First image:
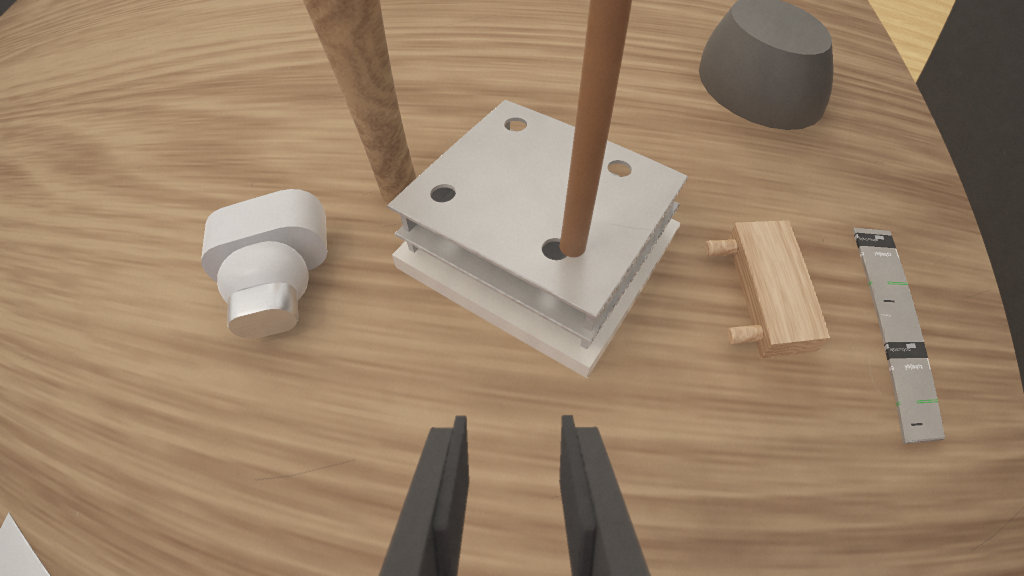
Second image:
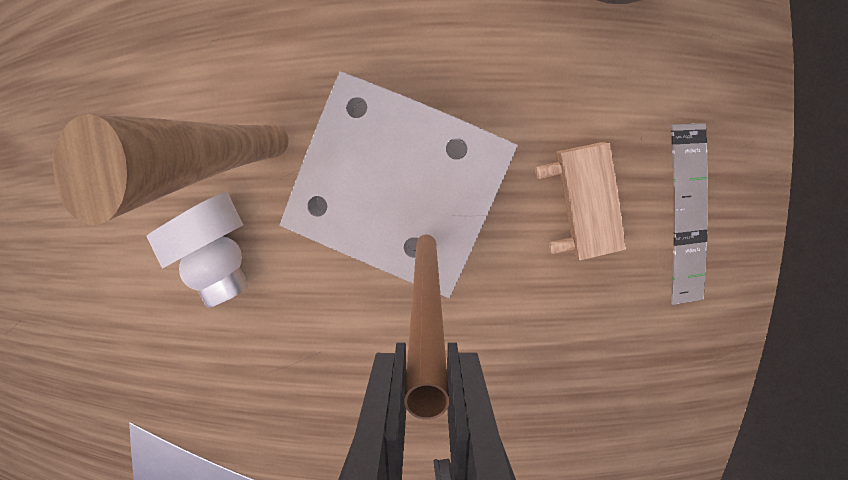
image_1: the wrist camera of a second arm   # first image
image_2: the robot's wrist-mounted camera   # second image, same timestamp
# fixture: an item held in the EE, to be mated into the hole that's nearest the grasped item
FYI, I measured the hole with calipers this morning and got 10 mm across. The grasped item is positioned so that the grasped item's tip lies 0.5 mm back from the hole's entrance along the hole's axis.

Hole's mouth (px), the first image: x=555, y=248
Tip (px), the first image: x=572, y=246
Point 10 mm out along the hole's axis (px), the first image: x=557, y=230
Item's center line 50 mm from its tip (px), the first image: x=589, y=143
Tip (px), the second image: x=426, y=244
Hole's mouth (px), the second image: x=414, y=247
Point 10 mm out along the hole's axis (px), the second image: x=412, y=252
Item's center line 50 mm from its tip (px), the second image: x=426, y=278
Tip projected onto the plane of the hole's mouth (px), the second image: x=426, y=243
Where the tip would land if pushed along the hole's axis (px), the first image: x=572, y=247
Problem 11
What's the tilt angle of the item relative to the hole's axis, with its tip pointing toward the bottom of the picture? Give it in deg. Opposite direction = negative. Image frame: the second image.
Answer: -4
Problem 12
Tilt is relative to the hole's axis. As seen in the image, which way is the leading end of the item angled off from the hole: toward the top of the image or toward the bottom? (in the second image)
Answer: top
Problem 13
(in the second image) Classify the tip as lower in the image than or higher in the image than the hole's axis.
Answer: Higher
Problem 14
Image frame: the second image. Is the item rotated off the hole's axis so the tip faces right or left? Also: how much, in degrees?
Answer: Left, 2°
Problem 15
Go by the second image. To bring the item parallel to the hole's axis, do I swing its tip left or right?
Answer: Right
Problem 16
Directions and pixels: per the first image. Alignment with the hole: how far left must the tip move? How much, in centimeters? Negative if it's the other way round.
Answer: +0.58
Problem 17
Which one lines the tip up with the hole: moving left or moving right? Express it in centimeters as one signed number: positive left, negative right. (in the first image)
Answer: +0.58
